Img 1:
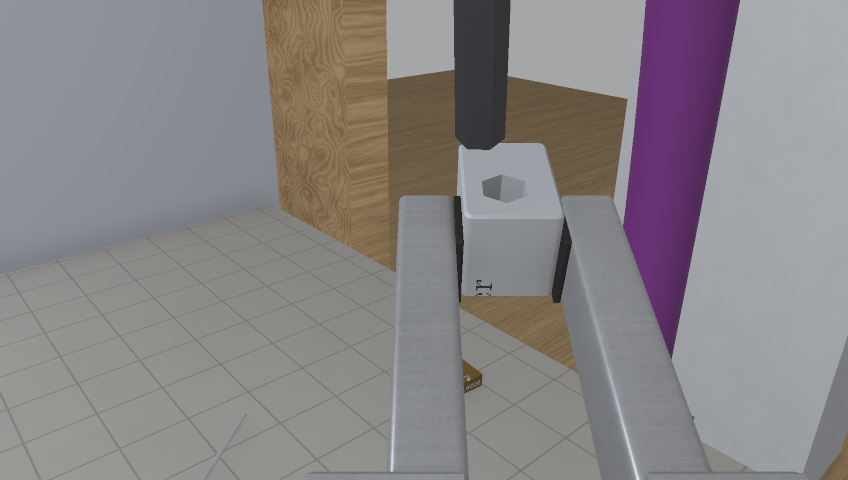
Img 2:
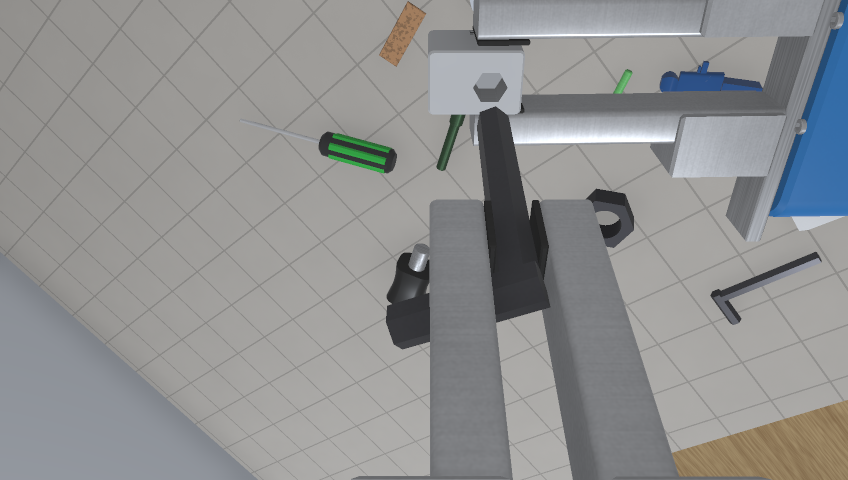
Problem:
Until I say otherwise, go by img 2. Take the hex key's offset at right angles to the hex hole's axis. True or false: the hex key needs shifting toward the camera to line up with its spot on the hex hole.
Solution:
True
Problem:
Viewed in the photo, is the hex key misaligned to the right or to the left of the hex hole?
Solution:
Left
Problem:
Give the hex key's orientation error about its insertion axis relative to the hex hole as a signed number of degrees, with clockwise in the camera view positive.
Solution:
-22°
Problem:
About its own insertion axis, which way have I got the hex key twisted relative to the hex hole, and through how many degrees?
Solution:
Counterclockwise, through 22 degrees.
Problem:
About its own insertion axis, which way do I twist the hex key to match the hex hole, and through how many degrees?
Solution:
Clockwise, through 22 degrees.
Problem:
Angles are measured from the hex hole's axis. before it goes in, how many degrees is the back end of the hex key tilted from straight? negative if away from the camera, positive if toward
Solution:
-2°
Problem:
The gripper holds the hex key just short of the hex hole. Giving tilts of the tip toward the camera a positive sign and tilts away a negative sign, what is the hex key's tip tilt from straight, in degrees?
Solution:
+2°
